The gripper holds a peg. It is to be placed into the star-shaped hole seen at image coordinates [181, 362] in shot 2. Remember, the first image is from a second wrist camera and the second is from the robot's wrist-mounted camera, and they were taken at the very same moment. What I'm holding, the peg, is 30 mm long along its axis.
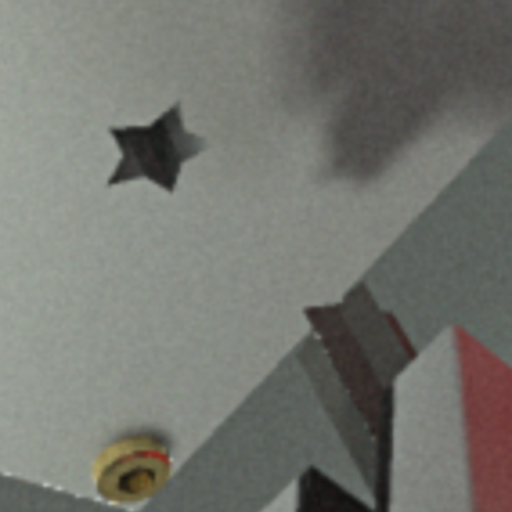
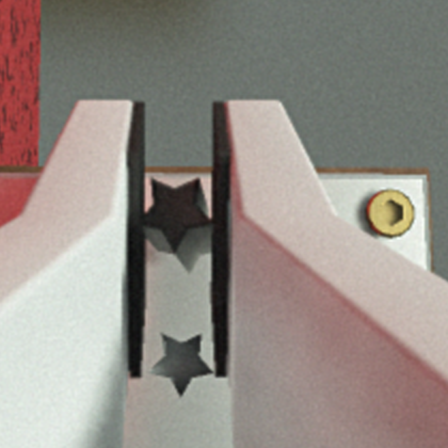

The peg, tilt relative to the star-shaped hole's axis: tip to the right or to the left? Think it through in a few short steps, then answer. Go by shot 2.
Tip at (189, 240)
20 mm back along its center line: (180, 222)
If it were straight, that would be at (187, 224)
The difference has a component of 6.9 px to the left
At about 9.34 px/mm, that's 6.9 / 9.34 = 0.7 mm
Its tail end leans asin(0.7 / 20) = 2° that way, so its tip points to the right
Answer: Right
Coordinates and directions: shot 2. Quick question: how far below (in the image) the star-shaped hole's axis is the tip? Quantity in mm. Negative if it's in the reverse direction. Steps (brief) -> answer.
Tip at (189, 240), star-shaped hole at (181, 362)
Gap along the axis ≈ 10.5 mm
Pushed straight in, it lands at (190, 247)
Its miss has a component of 114.7 px toward the top of the picture
Scale that way ≈ 7.8 px/mm
Offset = 114.7 / 7.8 = 14.7 mm
Answer: -14.7
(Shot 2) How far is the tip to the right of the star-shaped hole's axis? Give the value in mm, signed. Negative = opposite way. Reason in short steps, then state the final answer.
Tip at (189, 240), star-shaped hole at (181, 362)
Gap along the axis ≈ 10.5 mm
Pushed straight in, it lands at (190, 247)
Its miss has a component of 8.9 px to the right
Scale that way ≈ 7.6 px/mm
Offset = 8.9 / 7.6 = 1.2 mm
Answer: +1.2
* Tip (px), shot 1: (339, 319)
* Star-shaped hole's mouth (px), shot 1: (157, 150)
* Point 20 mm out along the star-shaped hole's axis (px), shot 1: (246, 342)
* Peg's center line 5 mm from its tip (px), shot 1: (365, 365)
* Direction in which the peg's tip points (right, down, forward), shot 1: [-0.43, -0.68, 0.59]
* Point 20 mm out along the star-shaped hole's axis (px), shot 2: (177, 365)
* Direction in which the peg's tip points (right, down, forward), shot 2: [0.03, 0.27, 0.96]
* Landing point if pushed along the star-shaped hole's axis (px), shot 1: (292, 227)
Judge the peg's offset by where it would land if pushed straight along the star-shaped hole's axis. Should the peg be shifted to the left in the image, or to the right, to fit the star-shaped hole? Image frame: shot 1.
It should be shifted to the left.
